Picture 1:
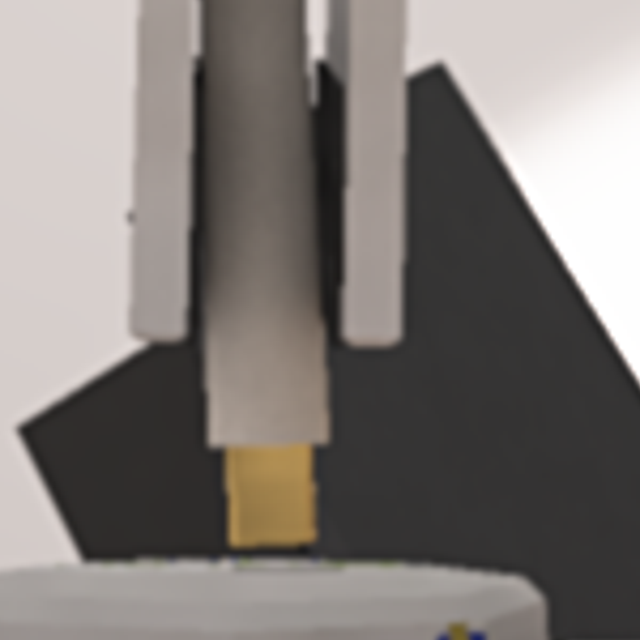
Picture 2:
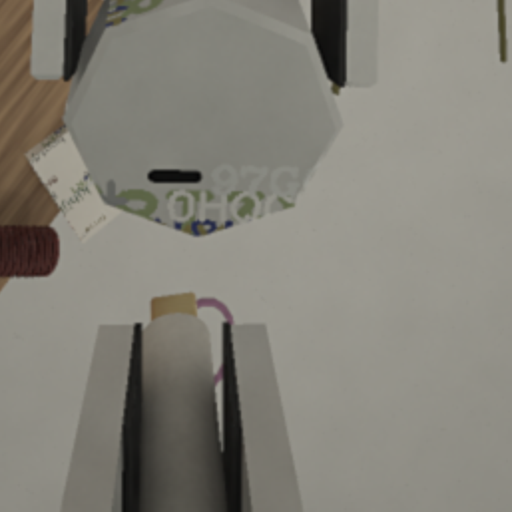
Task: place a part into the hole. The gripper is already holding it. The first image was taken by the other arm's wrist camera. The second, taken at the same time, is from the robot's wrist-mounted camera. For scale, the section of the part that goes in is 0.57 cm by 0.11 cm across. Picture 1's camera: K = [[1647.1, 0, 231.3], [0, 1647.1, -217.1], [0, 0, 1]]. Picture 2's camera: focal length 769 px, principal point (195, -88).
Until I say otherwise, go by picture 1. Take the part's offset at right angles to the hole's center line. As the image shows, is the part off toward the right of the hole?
No

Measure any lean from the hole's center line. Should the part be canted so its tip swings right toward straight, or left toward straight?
Left

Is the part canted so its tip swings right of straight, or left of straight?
Right

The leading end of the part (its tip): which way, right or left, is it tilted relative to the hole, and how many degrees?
Right, 1.9°

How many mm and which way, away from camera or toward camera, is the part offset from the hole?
17.4 mm away from the camera.
